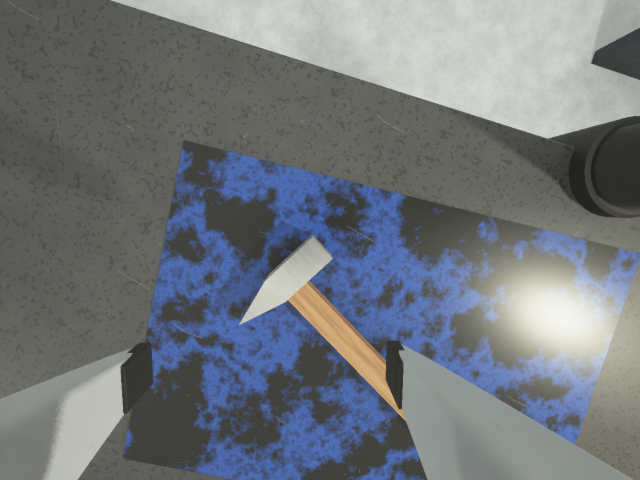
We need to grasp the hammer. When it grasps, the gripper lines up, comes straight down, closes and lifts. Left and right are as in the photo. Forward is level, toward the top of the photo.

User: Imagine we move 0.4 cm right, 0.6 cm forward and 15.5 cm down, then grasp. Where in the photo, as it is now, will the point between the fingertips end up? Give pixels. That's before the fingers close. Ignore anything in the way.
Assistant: (293, 274)

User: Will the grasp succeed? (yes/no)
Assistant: yes
